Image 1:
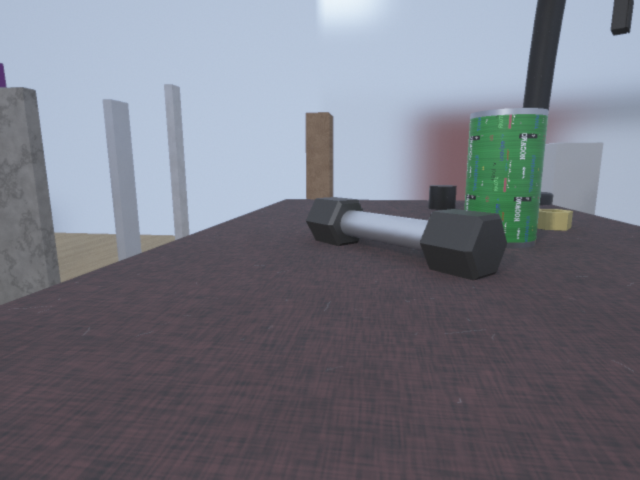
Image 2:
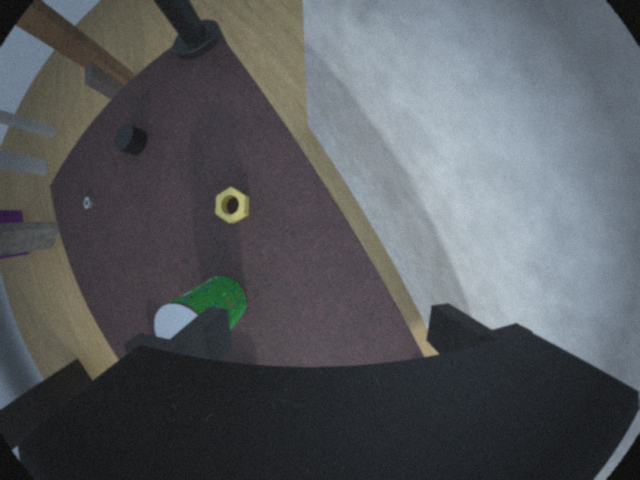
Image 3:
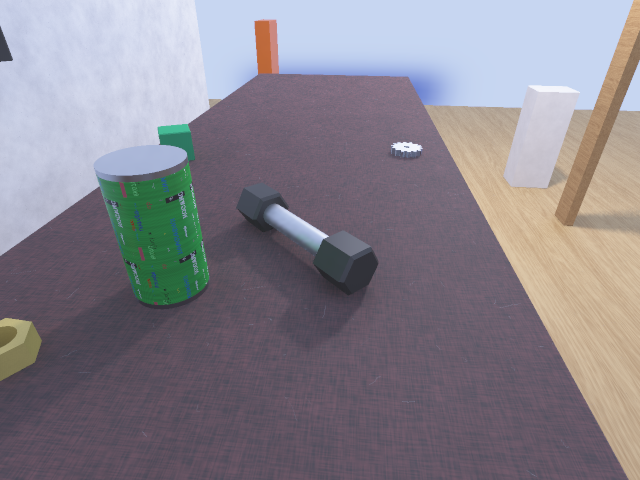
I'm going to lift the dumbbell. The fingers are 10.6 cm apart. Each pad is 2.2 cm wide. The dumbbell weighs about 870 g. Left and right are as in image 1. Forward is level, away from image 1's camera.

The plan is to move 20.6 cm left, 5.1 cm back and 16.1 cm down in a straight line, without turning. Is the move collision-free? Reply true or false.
false
